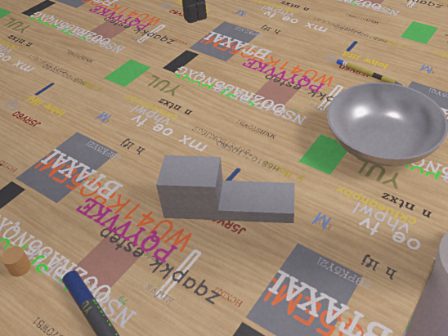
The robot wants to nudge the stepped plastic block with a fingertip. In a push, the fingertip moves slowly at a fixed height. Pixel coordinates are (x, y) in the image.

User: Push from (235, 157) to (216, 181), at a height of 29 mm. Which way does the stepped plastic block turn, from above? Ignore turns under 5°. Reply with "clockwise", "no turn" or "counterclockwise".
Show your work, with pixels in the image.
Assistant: In the image, it goes mostly down.
The center of mass is at (211, 191). Projected to the push's height, it's at (210, 187).
The push's line passes through the center of mass.
Pushing down, through the center of mass, slides it with almost no turn.
Answer: no turn
